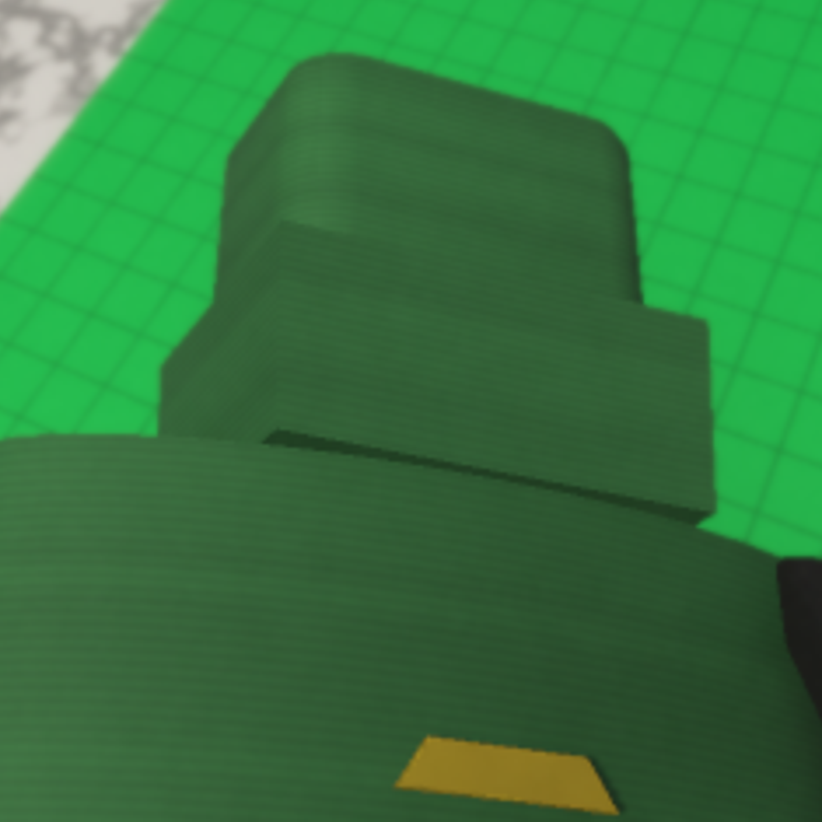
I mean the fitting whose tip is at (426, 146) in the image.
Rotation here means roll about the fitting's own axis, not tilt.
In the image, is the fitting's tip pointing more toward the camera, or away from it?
Away

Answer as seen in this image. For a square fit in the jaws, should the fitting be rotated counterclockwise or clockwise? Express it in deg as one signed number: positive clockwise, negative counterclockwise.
-24
